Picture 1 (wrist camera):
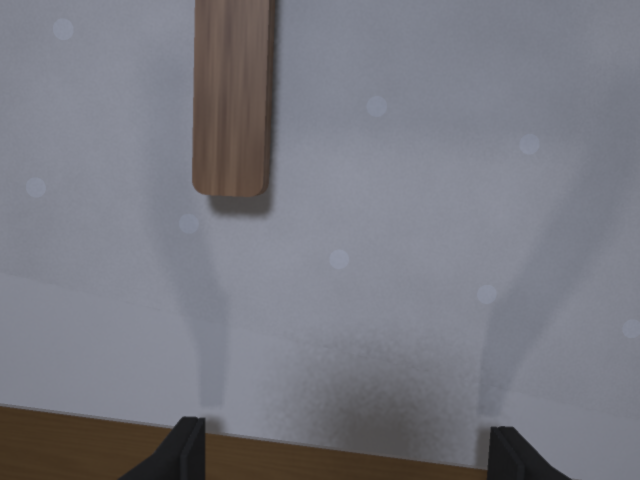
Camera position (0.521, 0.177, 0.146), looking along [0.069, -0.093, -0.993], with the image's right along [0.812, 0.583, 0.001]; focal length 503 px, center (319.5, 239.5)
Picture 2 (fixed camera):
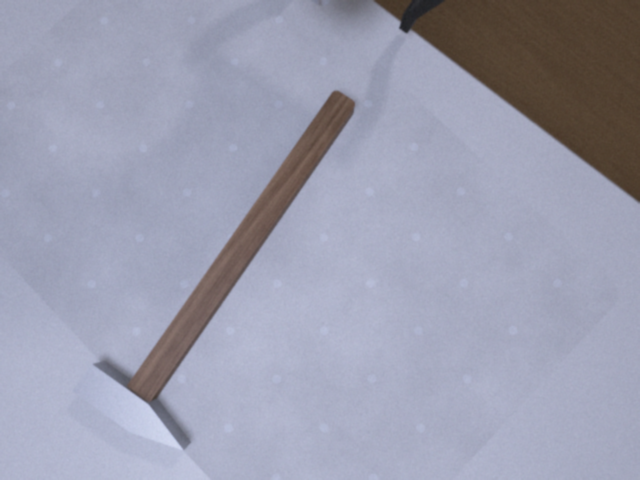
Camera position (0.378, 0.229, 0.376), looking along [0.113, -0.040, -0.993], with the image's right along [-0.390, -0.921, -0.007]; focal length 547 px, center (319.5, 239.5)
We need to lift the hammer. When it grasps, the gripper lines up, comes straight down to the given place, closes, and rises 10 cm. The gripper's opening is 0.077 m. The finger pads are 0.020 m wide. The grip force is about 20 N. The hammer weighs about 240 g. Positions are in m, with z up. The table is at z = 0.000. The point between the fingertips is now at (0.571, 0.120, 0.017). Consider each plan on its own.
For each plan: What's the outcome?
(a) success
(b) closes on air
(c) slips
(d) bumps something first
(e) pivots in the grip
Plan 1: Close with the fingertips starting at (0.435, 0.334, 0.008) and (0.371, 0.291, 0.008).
a
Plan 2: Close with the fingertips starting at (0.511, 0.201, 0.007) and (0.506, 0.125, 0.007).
c
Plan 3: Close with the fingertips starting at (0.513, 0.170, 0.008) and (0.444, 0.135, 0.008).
e
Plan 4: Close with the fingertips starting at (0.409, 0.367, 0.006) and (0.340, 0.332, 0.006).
a
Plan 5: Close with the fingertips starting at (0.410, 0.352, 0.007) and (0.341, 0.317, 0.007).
a
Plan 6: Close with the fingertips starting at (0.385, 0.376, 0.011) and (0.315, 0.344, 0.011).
d
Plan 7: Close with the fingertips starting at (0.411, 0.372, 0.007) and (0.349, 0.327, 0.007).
a
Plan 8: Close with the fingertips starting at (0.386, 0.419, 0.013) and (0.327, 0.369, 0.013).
b
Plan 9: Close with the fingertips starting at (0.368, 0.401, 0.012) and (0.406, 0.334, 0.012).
d
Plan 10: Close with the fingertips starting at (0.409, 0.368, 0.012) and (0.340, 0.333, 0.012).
a
